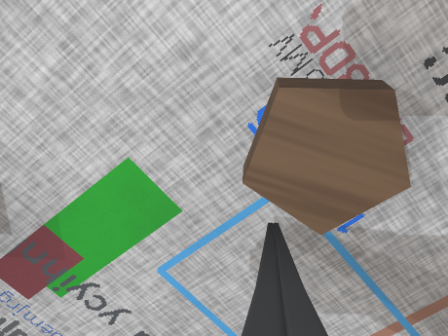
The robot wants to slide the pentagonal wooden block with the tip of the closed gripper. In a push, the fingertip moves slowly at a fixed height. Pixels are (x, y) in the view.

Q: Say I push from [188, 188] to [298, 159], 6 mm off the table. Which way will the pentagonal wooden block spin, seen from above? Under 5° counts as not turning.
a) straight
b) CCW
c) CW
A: a
